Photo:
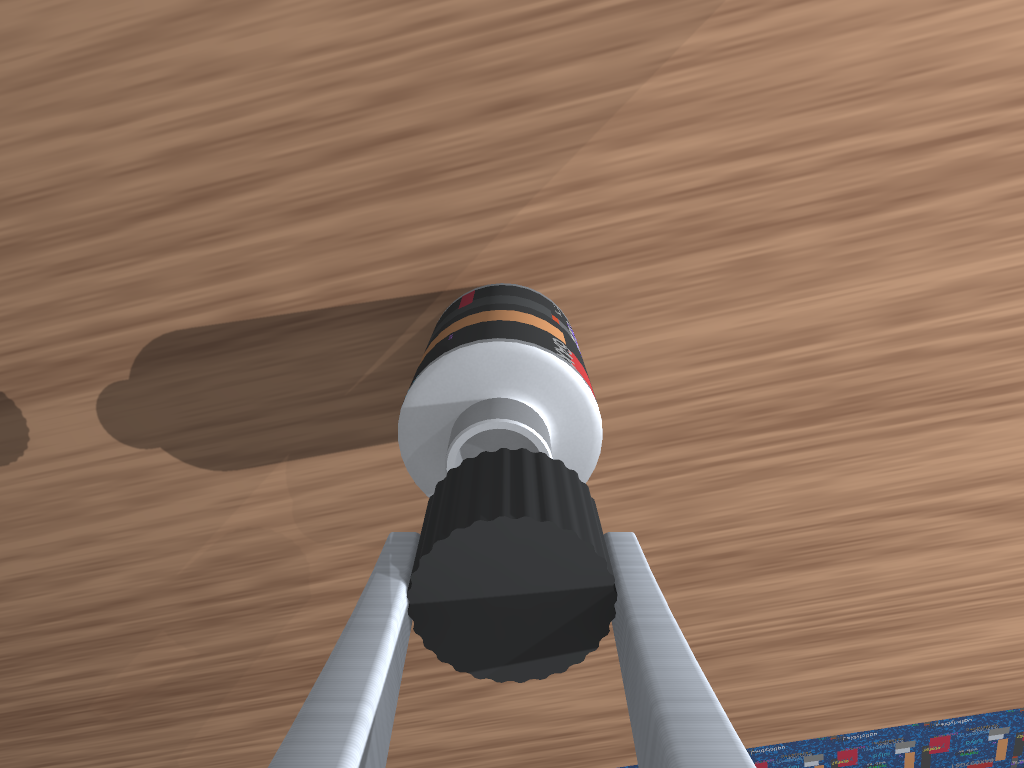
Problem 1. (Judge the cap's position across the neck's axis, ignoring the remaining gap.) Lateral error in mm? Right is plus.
3.5 mm
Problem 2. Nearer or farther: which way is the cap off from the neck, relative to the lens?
Nearer
